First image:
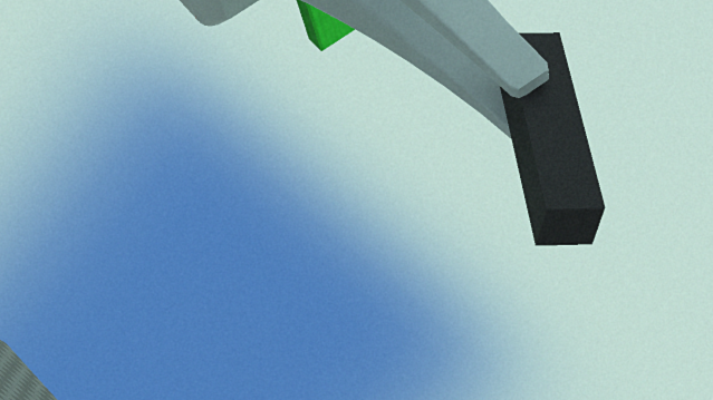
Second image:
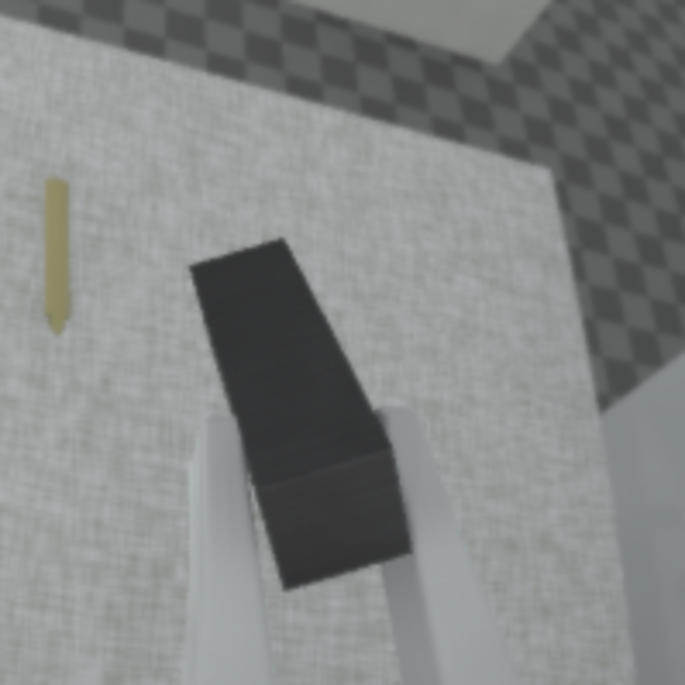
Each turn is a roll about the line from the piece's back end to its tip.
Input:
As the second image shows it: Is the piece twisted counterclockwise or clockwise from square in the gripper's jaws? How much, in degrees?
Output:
17° counterclockwise
